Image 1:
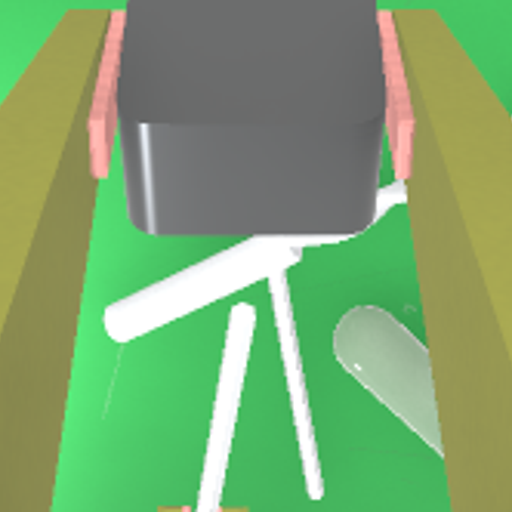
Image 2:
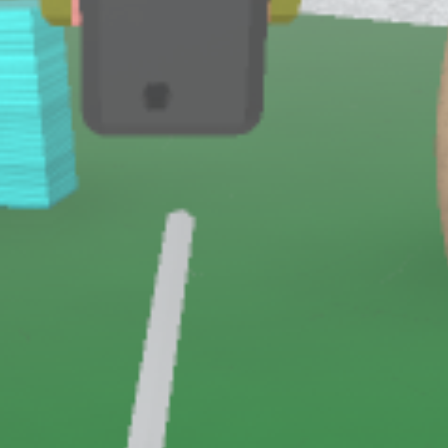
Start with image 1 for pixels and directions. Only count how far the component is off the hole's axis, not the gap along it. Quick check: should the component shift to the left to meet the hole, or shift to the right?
It should shift to the left.
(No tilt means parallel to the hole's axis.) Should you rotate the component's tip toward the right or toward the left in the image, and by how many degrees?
Toward the left, 7°
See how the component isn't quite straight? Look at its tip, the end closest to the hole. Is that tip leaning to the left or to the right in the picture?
Right
